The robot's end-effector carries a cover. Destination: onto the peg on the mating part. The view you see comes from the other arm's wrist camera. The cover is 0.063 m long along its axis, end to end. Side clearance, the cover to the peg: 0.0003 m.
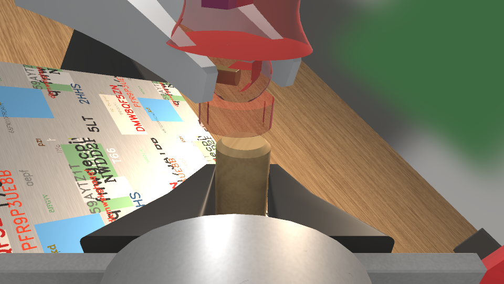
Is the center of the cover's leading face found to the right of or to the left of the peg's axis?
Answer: left
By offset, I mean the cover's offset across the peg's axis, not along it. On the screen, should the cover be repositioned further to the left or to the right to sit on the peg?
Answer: It should be repositioned further to the right.
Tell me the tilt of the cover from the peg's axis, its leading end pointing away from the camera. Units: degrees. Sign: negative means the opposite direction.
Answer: 2
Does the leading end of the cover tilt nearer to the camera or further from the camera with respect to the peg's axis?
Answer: further
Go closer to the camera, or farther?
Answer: Closer.
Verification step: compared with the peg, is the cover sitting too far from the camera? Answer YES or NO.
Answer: YES
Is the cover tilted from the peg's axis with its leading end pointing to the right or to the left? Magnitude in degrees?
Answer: 1 degree left
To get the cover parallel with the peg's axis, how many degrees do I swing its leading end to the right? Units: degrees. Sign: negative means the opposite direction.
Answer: 1
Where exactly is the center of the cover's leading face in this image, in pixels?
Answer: [235, 122]
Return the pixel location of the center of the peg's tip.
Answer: [243, 140]
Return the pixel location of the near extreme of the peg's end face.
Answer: [243, 150]
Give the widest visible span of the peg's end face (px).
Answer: 44
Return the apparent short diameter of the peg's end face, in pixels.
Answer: 18
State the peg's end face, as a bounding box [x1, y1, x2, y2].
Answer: [221, 131, 265, 150]
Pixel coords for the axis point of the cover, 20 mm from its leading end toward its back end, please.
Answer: [238, 66]
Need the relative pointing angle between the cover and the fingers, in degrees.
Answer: 74
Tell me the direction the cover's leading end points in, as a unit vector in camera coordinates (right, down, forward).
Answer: [-0.07, 0.90, 0.43]
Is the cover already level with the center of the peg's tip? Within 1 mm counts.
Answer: no
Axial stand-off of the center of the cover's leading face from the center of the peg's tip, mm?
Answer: 4.8 mm
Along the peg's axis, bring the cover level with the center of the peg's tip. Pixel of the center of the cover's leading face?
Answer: [235, 135]
